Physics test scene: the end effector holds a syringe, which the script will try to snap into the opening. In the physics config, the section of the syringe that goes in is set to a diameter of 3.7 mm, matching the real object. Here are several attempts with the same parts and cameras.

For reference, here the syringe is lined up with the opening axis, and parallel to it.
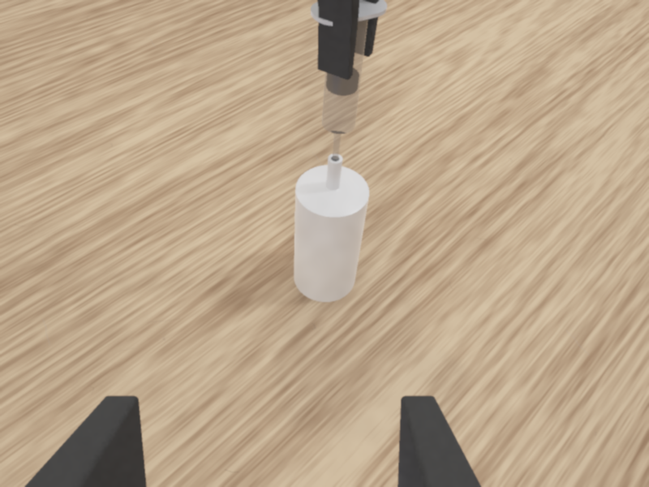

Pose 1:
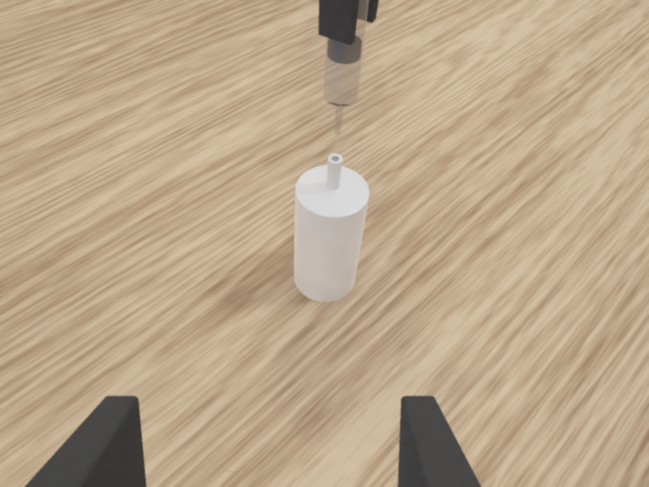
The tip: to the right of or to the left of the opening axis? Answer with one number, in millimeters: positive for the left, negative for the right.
0.1
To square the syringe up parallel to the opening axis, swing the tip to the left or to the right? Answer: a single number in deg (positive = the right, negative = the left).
0
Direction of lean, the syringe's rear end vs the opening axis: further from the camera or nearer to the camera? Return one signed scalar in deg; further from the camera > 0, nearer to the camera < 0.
0
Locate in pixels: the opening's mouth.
(335, 158)
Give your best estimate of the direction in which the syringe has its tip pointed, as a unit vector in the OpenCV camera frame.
[-0.05, 0.65, 0.76]

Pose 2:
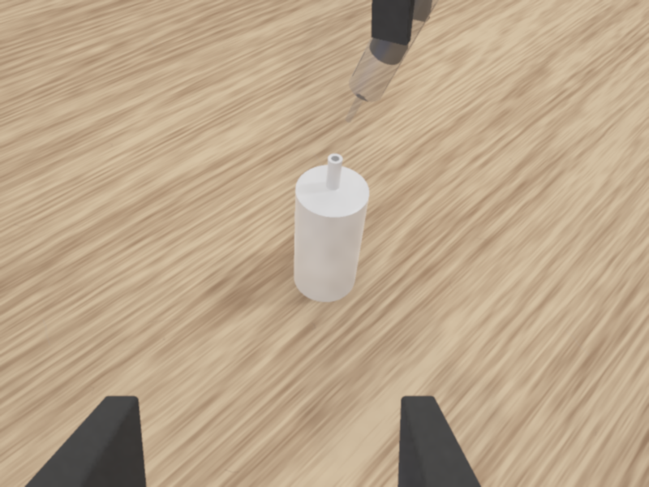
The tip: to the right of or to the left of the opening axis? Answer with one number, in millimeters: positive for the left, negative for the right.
-4.2
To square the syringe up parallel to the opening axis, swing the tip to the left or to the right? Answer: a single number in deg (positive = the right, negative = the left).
17
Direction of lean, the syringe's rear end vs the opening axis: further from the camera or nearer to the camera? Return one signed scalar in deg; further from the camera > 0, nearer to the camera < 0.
-8
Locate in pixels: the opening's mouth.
(335, 158)
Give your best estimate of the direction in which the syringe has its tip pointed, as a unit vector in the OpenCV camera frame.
[-0.33, 0.48, 0.81]

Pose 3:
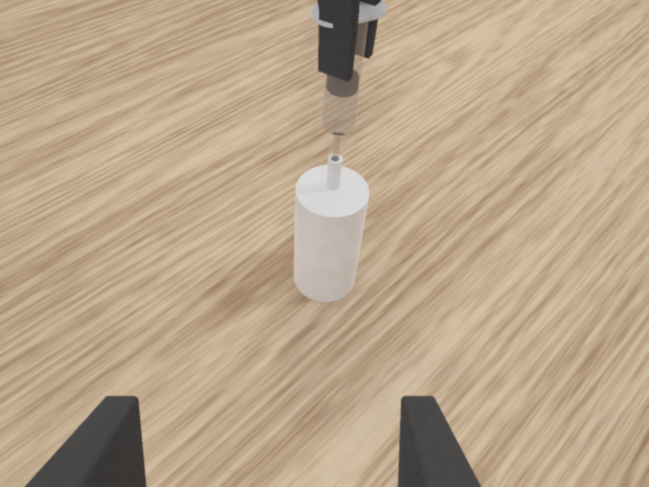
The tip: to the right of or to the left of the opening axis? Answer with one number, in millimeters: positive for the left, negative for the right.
-0.1
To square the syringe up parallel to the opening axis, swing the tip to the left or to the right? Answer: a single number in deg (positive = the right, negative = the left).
0
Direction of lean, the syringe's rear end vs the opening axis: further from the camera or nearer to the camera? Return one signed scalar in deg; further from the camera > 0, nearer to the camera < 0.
0
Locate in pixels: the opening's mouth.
(335, 158)
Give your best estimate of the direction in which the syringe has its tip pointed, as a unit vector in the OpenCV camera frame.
[-0.06, 0.64, 0.77]

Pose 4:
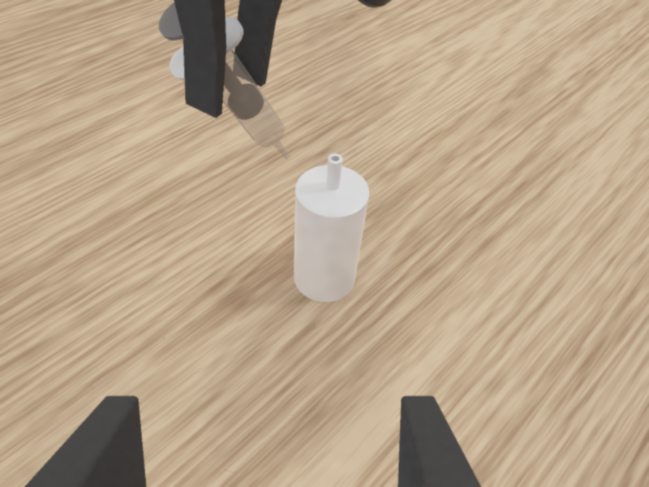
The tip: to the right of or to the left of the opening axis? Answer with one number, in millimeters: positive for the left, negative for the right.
23.4
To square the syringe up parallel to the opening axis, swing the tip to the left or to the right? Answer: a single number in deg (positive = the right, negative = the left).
-23
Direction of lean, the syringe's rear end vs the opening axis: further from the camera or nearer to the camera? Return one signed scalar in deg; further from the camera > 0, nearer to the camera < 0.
-16
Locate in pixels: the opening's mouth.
(335, 158)
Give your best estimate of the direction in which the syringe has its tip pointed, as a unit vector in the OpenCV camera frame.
[0.34, 0.39, 0.85]

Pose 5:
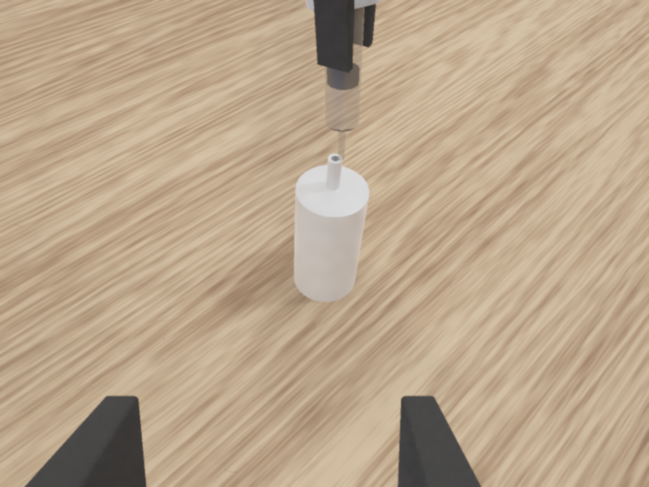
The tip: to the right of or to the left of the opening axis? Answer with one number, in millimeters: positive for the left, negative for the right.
-2.9
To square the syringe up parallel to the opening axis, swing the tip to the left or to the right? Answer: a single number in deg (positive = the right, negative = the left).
-4
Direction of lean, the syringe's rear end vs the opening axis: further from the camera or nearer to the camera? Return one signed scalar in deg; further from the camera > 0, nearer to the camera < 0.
5
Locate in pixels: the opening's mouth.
(335, 158)
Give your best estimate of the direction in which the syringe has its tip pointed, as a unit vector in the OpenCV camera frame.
[0.01, 0.71, 0.71]

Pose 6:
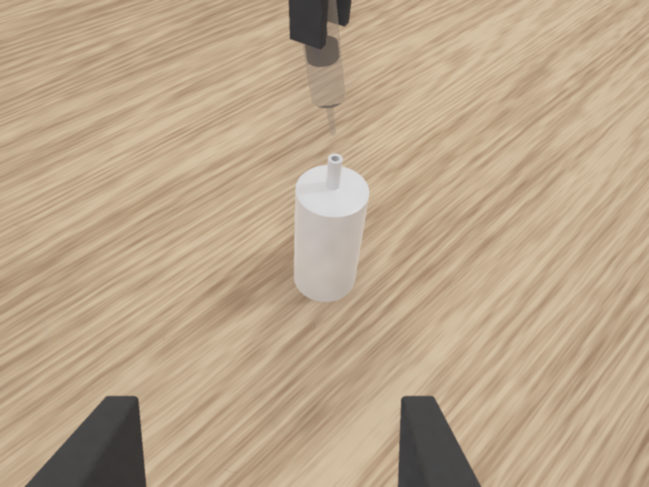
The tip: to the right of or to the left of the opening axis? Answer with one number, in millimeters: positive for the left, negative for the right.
2.1
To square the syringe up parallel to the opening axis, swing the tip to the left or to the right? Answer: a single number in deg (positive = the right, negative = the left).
-10
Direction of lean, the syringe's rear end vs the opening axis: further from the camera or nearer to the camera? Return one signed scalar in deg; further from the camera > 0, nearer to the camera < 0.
-1
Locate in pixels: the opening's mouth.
(335, 158)
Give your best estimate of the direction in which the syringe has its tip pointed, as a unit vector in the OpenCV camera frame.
[0.12, 0.63, 0.77]
